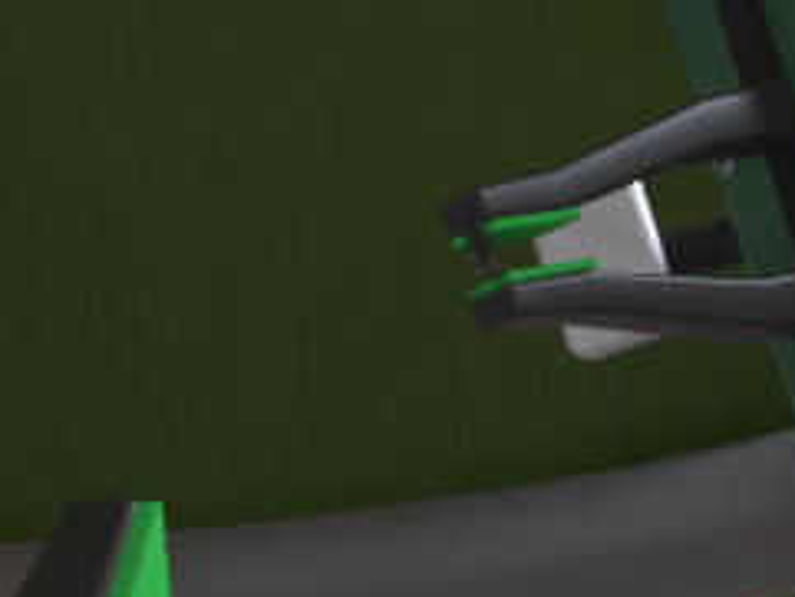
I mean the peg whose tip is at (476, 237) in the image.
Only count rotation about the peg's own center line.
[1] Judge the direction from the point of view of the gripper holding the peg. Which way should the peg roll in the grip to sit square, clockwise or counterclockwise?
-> Counterclockwise
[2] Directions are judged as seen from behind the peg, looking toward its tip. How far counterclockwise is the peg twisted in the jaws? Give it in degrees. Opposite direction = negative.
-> -11
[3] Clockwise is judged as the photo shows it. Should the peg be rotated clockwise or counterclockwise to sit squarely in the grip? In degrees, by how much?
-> 11° clockwise
